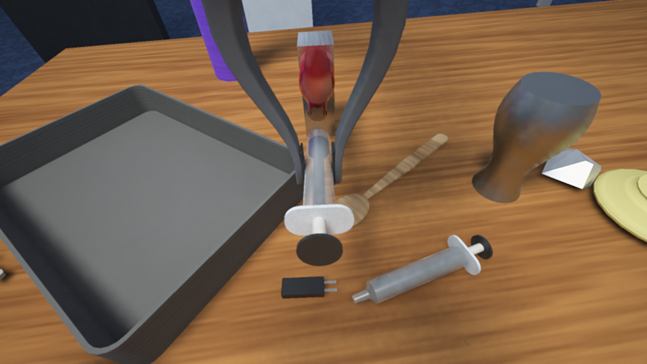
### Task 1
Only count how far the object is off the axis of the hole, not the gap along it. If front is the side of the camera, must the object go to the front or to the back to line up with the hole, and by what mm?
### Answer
To the front, 4.7 mm.
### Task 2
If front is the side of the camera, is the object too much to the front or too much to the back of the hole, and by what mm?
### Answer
Too much to the back, 4.7 mm.
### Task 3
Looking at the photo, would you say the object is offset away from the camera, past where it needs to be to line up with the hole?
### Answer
Yes
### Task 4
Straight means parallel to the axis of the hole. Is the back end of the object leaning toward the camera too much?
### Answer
Yes
